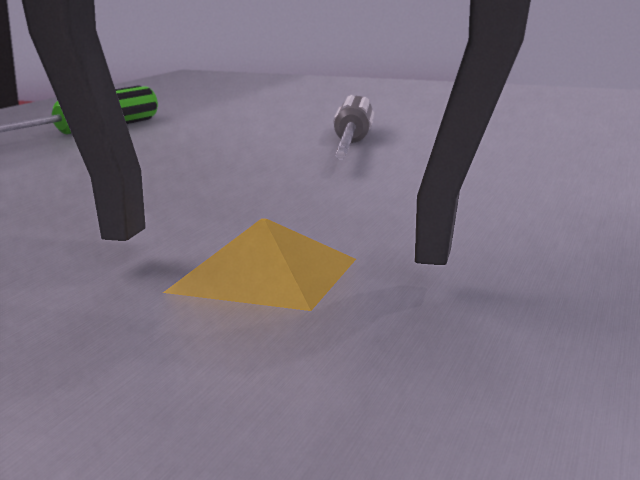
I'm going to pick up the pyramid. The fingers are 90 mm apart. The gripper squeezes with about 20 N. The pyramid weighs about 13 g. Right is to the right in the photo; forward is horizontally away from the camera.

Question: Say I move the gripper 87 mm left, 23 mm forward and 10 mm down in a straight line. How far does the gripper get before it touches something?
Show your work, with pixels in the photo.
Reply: Path of the gripper's tip: (271, 243) to (18, 250)
Height above the table: 11 mm to 1 mm
After 34 mm, a finger hits the pyramid at (312, 250).
Answer: About 34 mm
